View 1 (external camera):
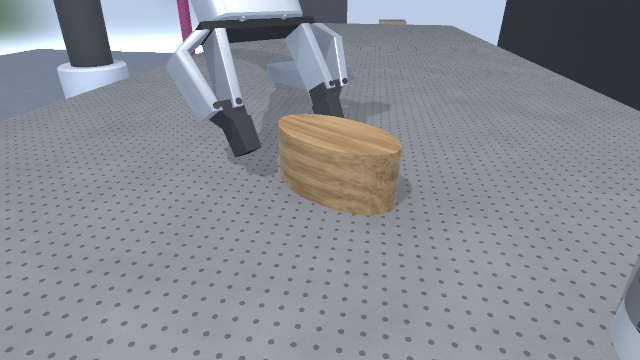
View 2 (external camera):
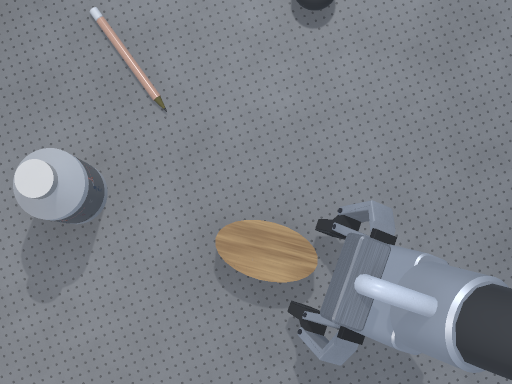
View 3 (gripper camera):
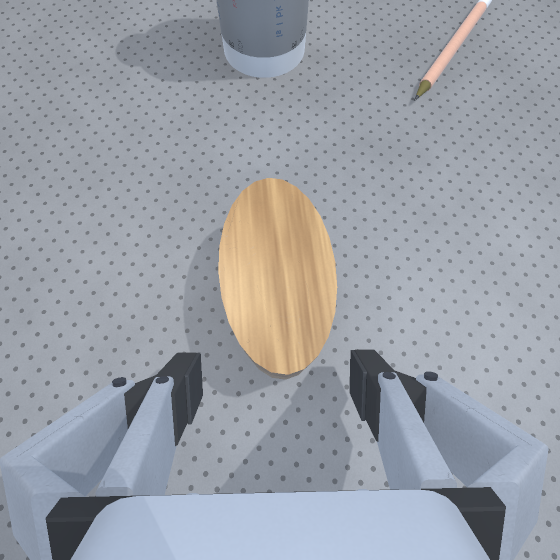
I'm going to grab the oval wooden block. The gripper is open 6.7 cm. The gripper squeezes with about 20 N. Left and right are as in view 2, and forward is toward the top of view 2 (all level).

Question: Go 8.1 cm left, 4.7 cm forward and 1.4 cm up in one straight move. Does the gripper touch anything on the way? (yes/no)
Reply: yes
